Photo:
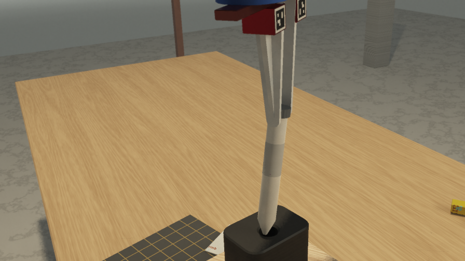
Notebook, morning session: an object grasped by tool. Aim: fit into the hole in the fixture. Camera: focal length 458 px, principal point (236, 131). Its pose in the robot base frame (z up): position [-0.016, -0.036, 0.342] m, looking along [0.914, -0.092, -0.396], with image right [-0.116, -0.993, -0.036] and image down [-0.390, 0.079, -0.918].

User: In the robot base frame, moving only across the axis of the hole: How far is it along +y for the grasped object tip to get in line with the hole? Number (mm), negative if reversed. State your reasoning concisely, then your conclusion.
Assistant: Move right ≈ 2.8 mm, along [-0.17, -0.99, 0.00]
Move farther from the camera ≈ 6.0 mm, along [0.99, -0.17, 0.00]
y: 2.8 × -0.99 + 6.0 × -0.17 = -3.8 mm
Answer: -3.8
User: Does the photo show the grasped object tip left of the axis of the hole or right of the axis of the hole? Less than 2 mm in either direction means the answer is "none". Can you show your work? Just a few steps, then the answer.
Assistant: Leading end at (264, 233), hole at (268, 229)
Gap along the axis ≈ 0.6 mm
Pushed straight in, it lands at (264, 234)
Its miss has a component of 3.4 px left
Scale that way ≈ 1.23 px/mm
Offset = 3.4 / 1.23 = 2.8 mm
Answer: Left
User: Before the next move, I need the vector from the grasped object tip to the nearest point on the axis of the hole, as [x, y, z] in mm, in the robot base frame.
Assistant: [5.4, -3.7, 0.0]
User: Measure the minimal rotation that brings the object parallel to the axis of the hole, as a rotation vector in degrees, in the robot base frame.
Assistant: [-7, -5, 0]
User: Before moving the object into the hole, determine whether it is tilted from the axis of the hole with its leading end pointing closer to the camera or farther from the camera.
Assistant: Closer
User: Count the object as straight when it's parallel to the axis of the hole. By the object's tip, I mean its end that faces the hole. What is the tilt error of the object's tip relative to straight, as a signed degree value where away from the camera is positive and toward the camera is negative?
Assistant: -7°
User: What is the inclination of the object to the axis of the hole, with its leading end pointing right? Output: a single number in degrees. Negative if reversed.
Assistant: -6
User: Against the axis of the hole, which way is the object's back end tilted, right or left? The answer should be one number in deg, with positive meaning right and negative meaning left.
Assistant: +6
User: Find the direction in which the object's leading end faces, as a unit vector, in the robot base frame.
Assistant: [-0.09, 0.13, -0.99]
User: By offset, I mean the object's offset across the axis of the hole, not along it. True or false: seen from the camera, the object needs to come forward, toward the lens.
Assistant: False
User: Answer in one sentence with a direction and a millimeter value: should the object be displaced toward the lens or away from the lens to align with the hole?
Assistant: It should be displaced 6.0 mm away from the lens.
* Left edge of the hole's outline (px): (258, 229)
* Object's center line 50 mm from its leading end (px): (271, 176)
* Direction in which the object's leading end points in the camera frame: [-0.08, 0.95, 0.29]
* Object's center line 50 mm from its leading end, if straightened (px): (264, 179)
